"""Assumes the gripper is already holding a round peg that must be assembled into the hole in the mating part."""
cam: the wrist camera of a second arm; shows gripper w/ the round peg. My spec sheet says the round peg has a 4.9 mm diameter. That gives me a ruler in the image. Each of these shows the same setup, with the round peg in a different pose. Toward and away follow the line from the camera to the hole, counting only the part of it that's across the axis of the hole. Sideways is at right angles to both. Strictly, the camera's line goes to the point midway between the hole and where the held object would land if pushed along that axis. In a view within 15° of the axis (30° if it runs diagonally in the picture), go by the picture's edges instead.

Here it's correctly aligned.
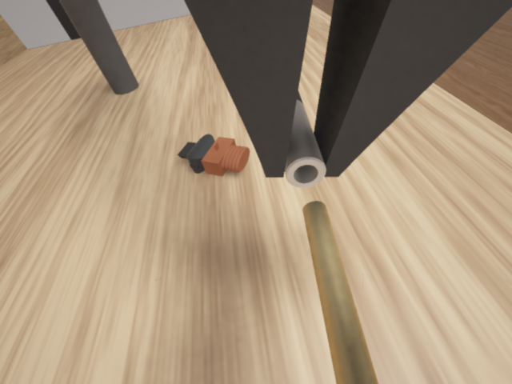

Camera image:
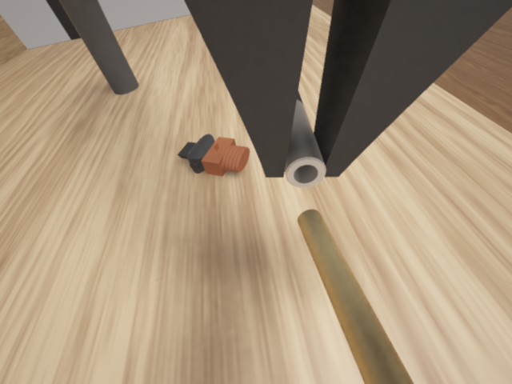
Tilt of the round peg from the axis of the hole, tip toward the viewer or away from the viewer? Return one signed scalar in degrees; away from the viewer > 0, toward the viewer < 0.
5.0
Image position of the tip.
x=308, y=218
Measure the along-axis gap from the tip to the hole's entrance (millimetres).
13.6 mm

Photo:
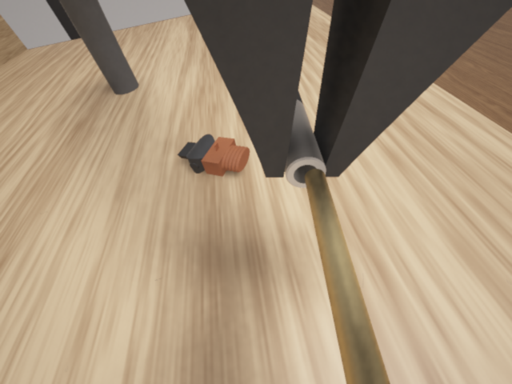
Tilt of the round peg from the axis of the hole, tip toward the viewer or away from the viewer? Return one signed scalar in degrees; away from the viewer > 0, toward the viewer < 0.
1.9
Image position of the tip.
x=314, y=176
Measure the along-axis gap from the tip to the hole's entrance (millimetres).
0.9 mm

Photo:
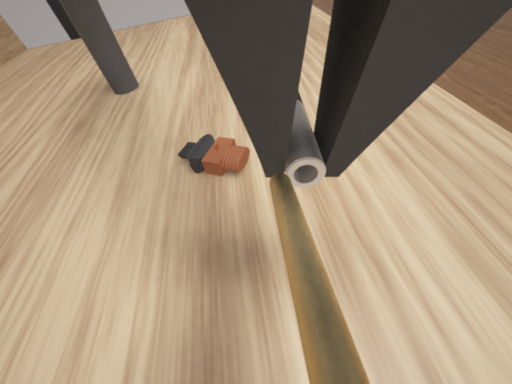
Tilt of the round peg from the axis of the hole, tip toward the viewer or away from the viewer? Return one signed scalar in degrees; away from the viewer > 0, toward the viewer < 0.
14.0
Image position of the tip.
x=280, y=182
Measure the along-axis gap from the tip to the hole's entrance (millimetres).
4.8 mm

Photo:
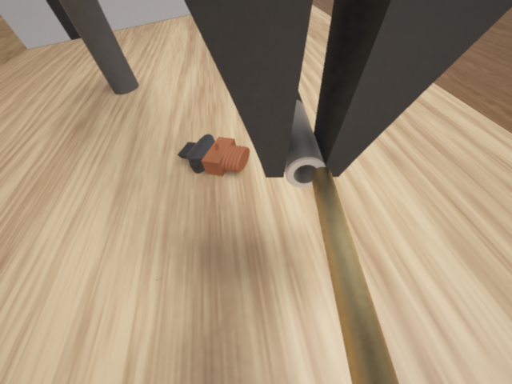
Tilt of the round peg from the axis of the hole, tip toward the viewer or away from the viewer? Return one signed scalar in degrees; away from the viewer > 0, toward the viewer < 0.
5.4
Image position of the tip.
x=321, y=175
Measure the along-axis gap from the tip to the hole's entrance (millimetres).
0.6 mm
